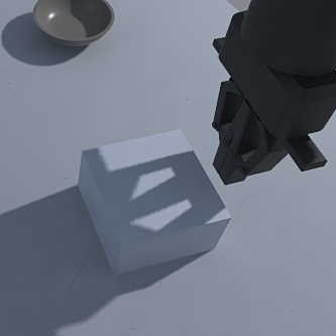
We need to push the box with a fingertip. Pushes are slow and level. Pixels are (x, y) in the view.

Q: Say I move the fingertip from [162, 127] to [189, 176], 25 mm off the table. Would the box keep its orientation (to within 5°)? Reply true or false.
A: false
